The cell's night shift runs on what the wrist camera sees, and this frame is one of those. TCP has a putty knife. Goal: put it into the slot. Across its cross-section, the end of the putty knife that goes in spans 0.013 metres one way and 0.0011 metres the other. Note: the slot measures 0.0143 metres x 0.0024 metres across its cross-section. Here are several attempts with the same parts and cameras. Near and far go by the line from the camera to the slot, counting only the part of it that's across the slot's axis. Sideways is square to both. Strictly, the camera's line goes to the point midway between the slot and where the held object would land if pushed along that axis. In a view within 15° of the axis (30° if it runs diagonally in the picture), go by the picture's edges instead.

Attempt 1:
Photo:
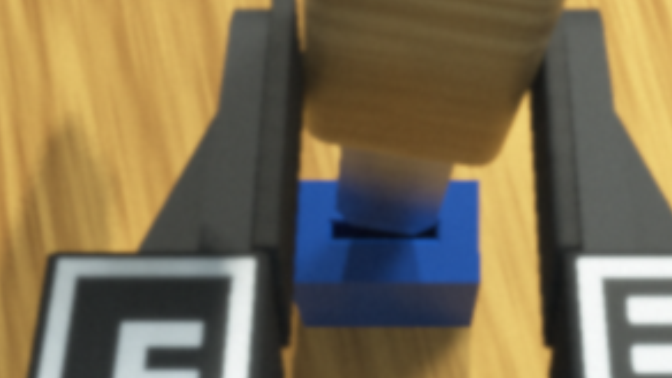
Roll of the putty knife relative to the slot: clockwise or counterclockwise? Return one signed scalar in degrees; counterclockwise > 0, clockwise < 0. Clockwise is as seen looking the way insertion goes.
-8.2
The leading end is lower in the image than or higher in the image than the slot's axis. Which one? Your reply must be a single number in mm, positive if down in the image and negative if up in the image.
-0.2
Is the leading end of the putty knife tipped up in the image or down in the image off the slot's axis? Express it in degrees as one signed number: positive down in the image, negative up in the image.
0.4
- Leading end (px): (382,227)
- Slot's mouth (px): (383,230)

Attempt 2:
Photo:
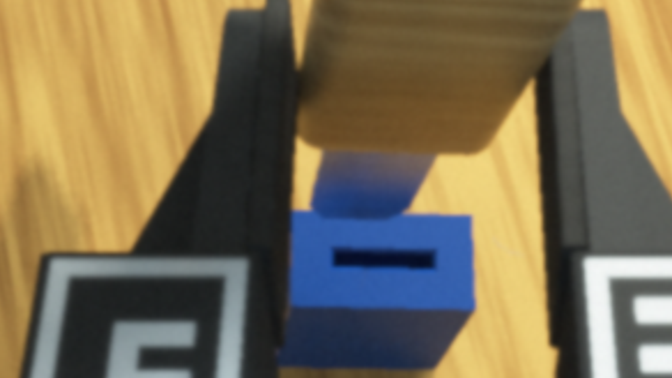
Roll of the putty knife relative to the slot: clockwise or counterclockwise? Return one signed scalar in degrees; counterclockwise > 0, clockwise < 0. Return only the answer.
-0.8
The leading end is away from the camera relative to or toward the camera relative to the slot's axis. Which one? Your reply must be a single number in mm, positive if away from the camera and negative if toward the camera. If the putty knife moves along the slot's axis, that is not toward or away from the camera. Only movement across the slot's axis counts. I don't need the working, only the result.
0.1
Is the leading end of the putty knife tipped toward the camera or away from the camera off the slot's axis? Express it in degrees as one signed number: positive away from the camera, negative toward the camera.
6.5
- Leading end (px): (353,217)
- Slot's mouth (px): (383,259)

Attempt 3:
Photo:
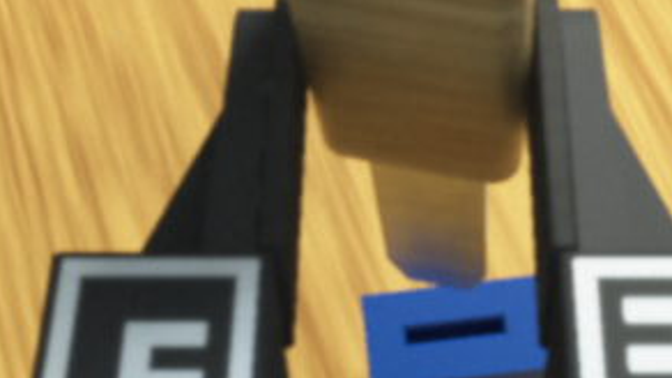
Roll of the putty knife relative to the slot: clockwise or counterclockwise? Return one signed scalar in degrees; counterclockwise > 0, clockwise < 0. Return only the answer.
-19.0
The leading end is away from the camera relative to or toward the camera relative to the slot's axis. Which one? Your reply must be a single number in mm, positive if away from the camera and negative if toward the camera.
-0.2
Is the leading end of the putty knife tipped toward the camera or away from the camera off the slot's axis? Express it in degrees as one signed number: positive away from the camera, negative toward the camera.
1.2
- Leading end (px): (439,283)
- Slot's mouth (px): (454,330)

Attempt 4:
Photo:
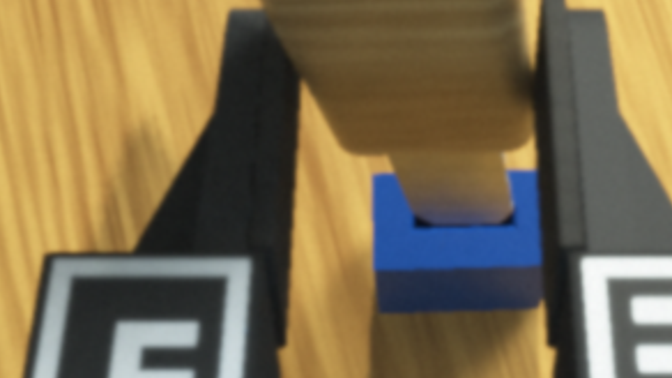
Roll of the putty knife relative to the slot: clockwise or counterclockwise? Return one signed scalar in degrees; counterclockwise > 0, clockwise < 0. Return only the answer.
-1.7
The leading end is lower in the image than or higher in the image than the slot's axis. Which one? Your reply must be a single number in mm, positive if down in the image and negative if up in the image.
3.3
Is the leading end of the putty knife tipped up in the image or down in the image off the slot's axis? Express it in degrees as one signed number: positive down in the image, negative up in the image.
0.0
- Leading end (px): (467,222)
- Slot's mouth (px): (463,218)

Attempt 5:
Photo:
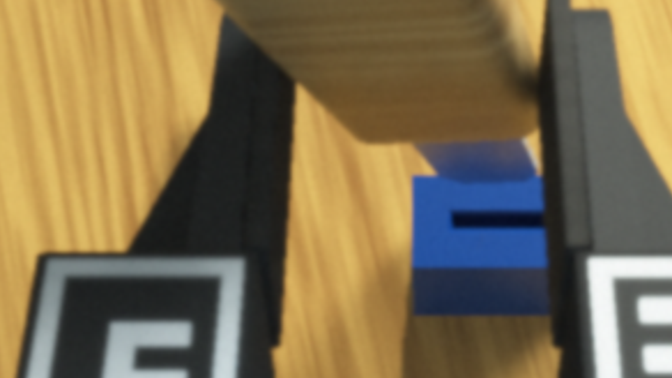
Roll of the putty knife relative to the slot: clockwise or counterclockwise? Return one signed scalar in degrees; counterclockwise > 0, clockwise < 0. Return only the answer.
0.0
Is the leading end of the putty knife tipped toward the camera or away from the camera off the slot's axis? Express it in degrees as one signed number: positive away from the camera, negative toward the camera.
8.2
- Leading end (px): (495,180)
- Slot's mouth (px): (500,220)

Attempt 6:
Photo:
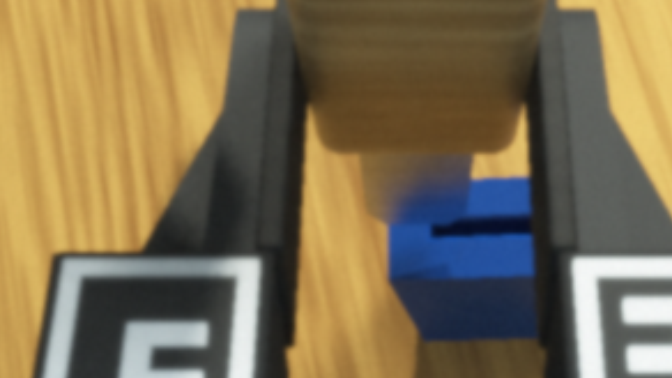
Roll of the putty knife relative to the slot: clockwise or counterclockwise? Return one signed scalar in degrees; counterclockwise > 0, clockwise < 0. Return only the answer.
0.0
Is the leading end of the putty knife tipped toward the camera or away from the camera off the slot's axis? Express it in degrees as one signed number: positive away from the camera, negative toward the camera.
7.5
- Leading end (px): (416,222)
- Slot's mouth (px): (482,226)

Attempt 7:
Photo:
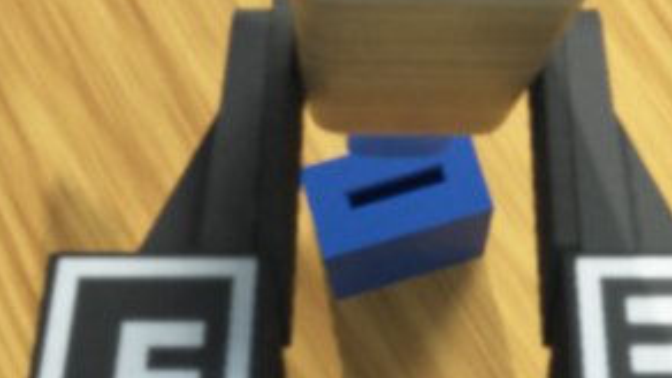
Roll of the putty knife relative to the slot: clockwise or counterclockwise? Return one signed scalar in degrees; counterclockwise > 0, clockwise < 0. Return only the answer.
-17.0
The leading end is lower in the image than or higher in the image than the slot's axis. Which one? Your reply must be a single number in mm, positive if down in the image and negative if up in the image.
-0.5
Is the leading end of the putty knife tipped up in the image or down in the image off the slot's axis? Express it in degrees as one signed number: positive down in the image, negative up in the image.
-7.8
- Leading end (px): (394,155)
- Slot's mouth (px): (395,187)

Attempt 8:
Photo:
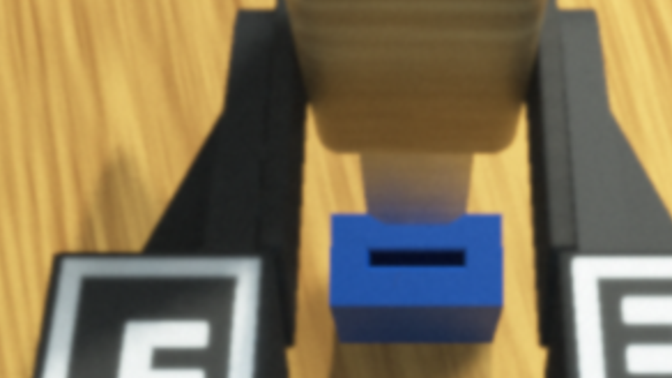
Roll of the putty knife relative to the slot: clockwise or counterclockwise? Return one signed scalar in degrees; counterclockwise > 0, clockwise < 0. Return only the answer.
0.0
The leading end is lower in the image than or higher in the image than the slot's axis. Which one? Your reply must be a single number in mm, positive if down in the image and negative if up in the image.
0.0
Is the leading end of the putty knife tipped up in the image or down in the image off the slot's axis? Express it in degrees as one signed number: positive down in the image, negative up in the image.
0.0
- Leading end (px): (416,222)
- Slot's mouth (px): (416,258)
